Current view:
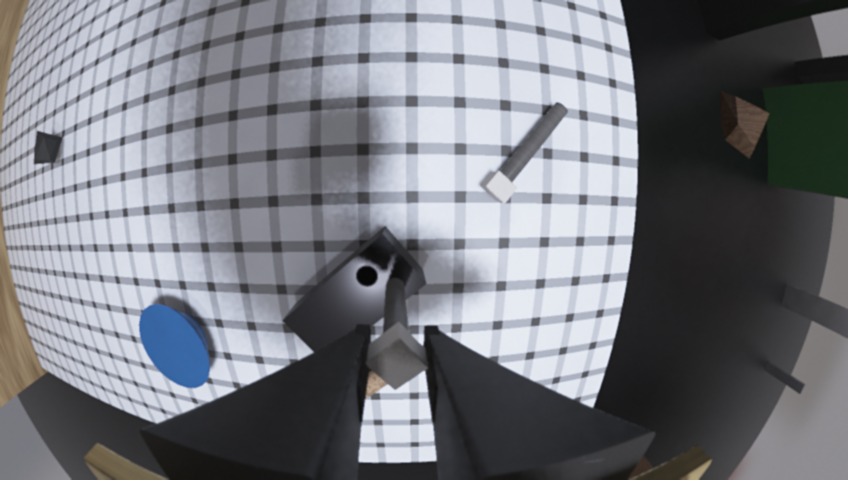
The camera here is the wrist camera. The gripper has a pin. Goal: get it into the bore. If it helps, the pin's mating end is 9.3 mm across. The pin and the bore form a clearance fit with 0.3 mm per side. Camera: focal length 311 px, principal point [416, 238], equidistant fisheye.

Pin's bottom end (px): [395, 286]
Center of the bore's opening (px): [366, 276]
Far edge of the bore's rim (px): [365, 285]
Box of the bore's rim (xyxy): [356, 266, 377, 285]
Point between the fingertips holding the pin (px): [397, 341]
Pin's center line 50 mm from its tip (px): [396, 337]
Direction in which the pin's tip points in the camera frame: [-0.07, -0.20, 0.98]
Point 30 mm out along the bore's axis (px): [359, 300]
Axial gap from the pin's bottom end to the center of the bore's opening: 0.2 mm
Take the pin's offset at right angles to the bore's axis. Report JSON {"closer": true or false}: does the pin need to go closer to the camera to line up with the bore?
{"closer": true}
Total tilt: 1°
